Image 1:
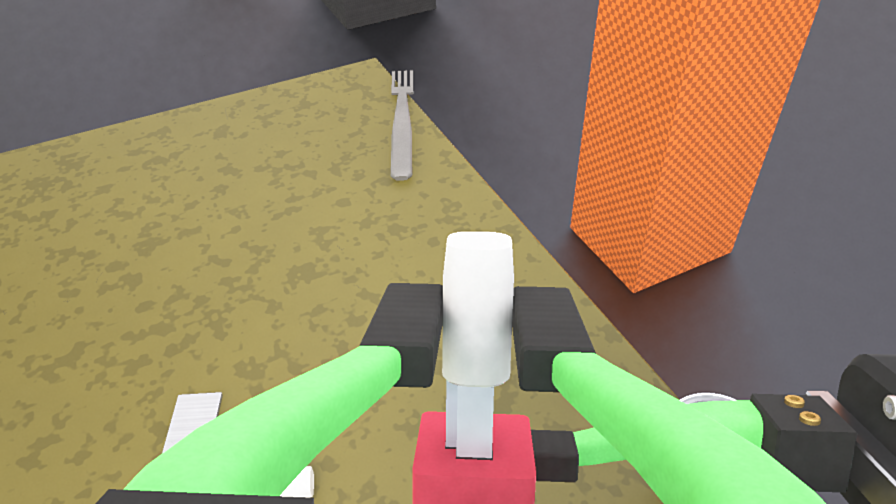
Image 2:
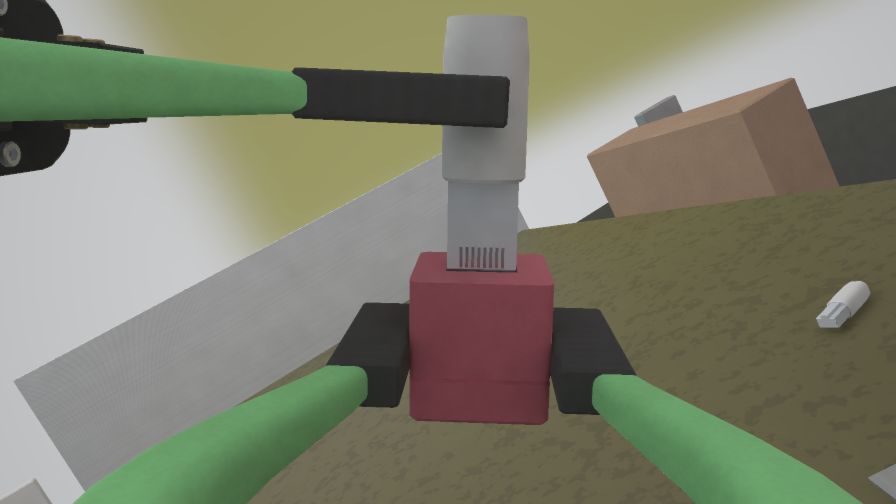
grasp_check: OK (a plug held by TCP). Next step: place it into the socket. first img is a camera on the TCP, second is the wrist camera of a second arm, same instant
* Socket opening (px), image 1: (474, 442)
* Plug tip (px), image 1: (474, 441)
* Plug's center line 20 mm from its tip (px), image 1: (476, 347)
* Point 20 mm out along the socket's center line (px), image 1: (477, 347)
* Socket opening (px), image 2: (481, 266)
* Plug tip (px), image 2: (481, 266)
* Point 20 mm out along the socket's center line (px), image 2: (484, 150)
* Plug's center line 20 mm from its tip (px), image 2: (484, 149)
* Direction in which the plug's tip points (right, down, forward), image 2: [-0.01, 0.98, 0.21]
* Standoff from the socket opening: 0 mm
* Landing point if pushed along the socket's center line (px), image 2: (481, 266)
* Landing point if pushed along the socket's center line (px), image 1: (474, 442)
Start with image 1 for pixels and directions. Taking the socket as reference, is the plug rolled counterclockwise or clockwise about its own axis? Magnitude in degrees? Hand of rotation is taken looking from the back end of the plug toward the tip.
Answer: 0°
